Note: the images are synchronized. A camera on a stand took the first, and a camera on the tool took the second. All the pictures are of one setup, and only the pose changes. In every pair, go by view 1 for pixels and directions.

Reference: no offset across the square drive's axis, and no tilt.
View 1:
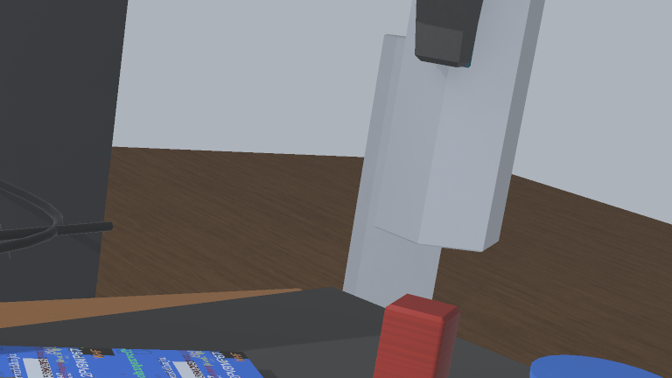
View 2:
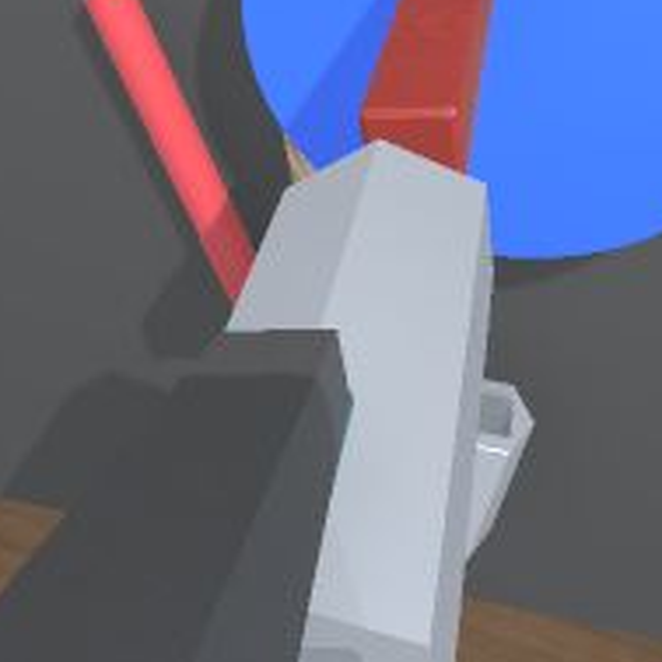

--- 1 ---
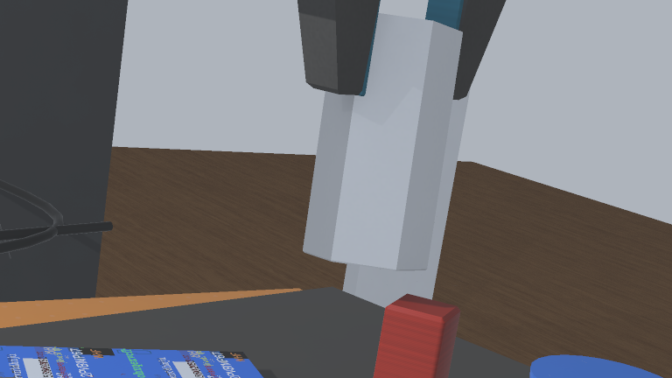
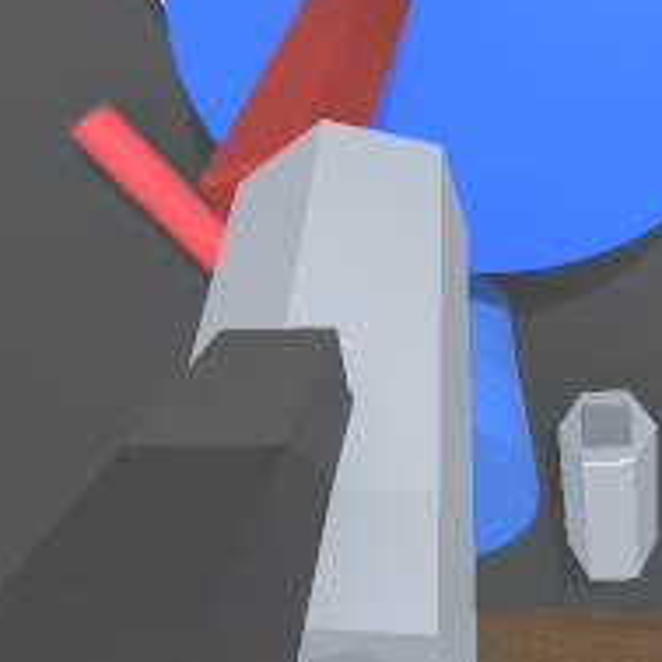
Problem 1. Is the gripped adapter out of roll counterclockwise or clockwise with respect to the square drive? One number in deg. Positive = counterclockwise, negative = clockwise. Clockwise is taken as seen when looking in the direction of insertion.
-12
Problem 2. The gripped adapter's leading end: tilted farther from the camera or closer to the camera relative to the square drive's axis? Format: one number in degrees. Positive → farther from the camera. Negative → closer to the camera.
-8
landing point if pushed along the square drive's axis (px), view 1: (359, 289)

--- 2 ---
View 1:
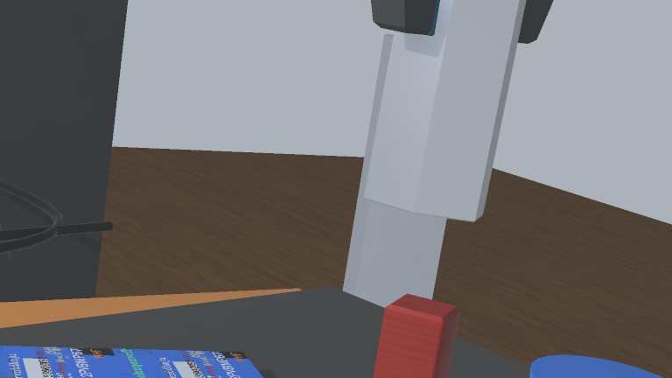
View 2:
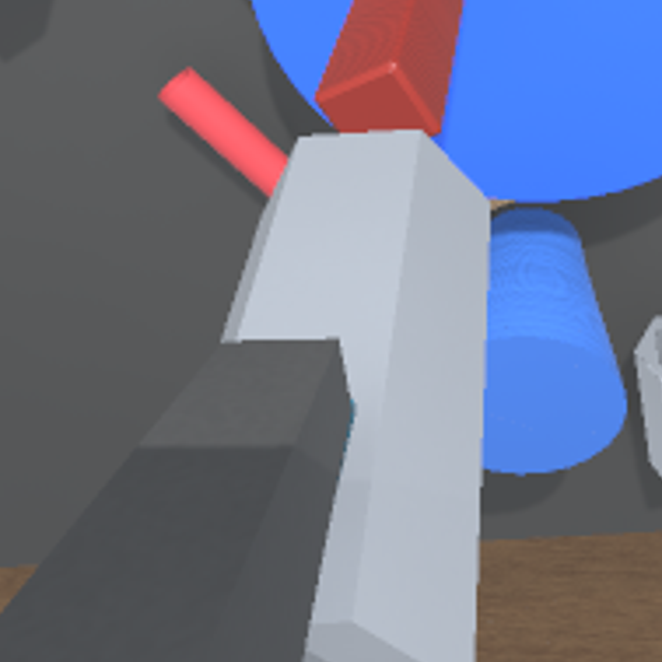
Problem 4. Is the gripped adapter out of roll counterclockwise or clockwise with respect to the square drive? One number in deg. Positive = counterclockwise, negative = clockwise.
+7
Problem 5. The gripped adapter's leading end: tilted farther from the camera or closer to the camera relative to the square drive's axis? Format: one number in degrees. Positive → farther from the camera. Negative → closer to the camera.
-4
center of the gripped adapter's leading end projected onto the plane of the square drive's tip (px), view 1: (407, 300)

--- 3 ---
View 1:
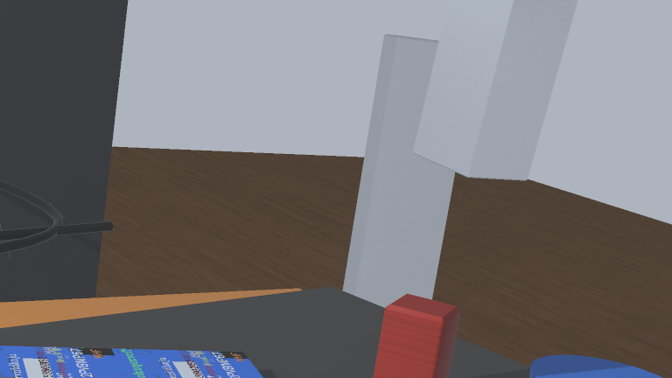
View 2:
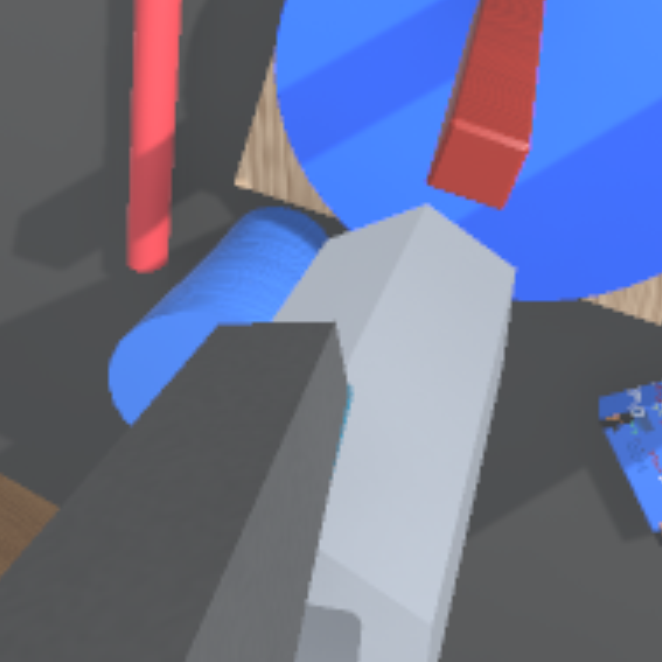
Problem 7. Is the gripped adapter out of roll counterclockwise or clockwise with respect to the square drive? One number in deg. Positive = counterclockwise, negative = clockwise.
+14
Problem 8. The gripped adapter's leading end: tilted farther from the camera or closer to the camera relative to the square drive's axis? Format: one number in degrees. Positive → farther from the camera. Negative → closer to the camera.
+10
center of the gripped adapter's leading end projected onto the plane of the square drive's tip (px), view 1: (443, 309)
